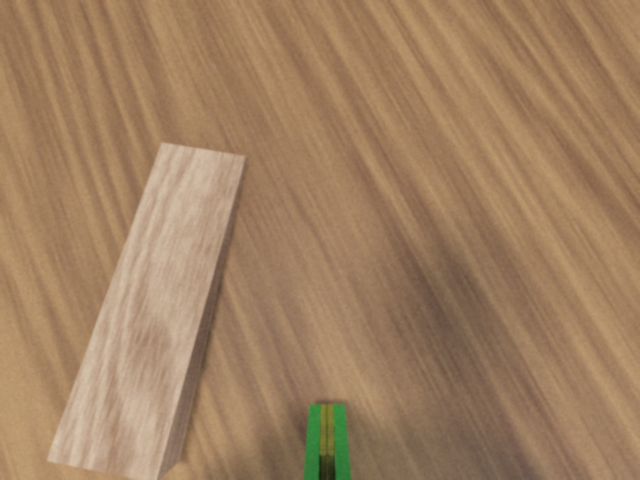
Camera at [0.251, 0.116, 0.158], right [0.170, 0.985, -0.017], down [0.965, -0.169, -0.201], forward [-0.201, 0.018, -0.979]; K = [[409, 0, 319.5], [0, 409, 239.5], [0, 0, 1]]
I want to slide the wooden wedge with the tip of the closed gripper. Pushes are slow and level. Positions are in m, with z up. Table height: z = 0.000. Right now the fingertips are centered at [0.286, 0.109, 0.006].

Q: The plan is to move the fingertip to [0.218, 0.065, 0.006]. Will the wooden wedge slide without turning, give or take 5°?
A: No

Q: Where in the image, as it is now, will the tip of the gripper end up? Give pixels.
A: [178, 258]

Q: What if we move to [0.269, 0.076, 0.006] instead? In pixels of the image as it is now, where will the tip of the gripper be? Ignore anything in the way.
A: [224, 393]
